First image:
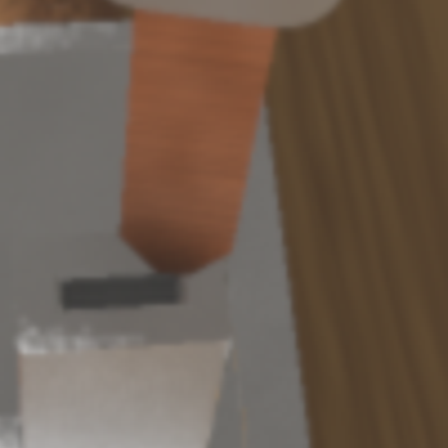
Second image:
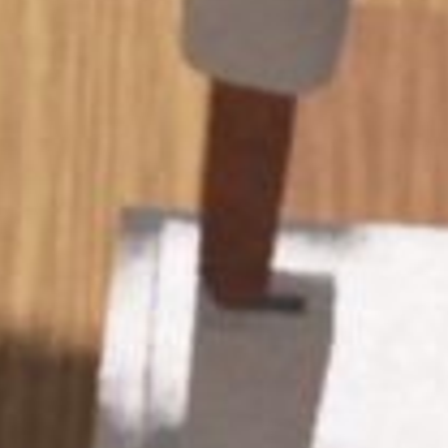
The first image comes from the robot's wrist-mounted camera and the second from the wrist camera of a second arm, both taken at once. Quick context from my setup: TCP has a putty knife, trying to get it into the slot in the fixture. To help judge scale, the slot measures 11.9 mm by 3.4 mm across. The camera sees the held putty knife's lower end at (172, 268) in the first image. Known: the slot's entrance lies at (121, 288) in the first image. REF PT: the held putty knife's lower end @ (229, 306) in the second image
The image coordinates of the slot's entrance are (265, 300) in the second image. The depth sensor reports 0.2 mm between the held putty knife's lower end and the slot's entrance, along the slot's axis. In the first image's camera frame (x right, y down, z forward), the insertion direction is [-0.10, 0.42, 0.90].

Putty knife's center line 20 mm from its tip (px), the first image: (184, 174)
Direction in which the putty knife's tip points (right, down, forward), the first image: [-0.10, 0.42, 0.90]
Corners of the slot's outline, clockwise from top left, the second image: (225, 287), (305, 294), (305, 313), (224, 306)
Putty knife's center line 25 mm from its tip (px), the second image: (241, 203)
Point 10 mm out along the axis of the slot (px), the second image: (271, 261)
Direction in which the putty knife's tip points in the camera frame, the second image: [0.03, 0.62, 0.78]
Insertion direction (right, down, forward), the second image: [0.03, 0.62, 0.78]
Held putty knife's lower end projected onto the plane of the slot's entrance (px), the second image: (229, 307)
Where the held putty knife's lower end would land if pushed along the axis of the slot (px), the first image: (172, 269)
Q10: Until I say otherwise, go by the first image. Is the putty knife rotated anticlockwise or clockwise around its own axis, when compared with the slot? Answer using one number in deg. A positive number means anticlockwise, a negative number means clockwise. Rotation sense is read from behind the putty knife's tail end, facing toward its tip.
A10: -12
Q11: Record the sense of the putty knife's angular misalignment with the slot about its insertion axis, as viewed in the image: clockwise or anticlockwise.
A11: clockwise
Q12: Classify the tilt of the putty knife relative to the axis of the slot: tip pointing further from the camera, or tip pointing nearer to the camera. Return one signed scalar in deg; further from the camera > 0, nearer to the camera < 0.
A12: 0
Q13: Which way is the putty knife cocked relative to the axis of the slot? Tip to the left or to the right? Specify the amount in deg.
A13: 0°
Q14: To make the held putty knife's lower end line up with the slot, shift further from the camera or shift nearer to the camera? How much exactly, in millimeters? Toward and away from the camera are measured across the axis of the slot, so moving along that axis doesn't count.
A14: 3 mm nearer
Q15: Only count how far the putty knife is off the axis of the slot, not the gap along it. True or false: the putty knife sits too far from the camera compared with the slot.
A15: True
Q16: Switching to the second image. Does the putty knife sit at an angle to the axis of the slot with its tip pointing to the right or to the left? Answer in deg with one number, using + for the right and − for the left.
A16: 0
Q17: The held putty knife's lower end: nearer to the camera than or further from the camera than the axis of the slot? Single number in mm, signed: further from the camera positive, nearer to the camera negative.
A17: -2
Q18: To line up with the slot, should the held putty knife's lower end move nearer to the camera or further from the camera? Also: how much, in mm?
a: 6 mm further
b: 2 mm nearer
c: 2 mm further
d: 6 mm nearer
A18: c
